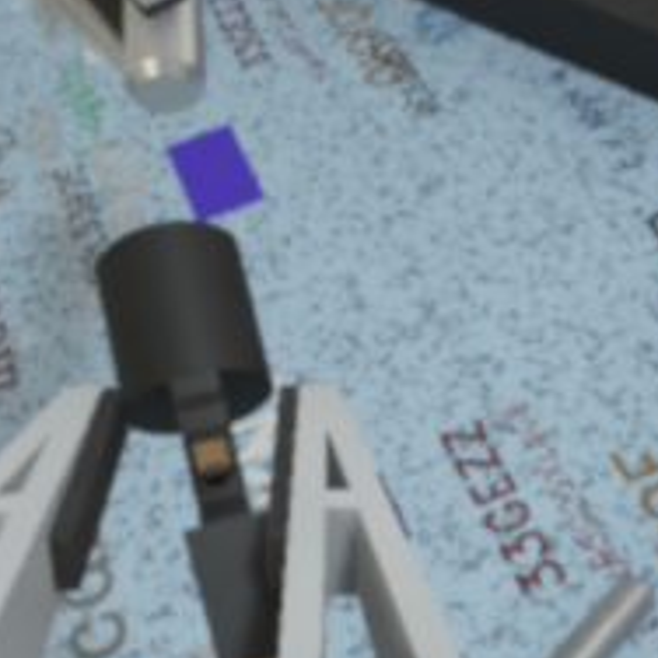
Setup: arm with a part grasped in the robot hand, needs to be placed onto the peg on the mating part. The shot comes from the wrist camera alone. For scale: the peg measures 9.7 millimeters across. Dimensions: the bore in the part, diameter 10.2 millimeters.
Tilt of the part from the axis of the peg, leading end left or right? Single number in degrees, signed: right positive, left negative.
-10.3
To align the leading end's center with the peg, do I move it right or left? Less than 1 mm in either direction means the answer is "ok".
ok
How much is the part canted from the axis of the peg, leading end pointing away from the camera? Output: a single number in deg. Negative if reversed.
-5.3
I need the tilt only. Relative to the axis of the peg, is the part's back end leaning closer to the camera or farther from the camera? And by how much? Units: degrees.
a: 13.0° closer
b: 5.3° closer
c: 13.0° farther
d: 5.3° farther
d
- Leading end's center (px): (167, 258)
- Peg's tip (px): (165, 95)
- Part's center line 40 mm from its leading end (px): (246, 604)
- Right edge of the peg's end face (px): (194, 95)
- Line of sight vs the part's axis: 60.4°
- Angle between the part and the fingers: 43.4°
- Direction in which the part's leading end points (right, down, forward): [-0.25, -0.90, 0.35]
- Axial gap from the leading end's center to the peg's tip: 23.7 mm
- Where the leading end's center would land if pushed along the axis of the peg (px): (163, 95)
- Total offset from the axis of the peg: 0.2 mm
